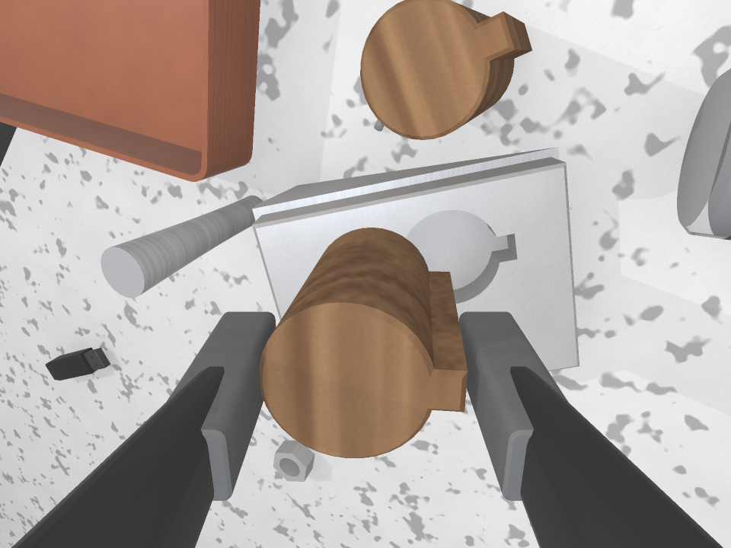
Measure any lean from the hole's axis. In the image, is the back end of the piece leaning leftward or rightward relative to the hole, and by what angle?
Leftward, 4°

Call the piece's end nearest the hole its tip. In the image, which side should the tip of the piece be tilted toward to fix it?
Left

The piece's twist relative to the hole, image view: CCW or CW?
CW

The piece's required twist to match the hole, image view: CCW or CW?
CCW

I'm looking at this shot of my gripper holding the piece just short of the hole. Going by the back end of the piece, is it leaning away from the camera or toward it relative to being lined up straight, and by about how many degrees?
Toward the camera, 2°

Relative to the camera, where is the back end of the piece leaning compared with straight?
Toward the camera

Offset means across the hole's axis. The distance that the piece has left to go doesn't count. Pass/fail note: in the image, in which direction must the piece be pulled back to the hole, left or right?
Right

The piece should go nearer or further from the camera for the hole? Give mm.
Further, 6.5 mm.
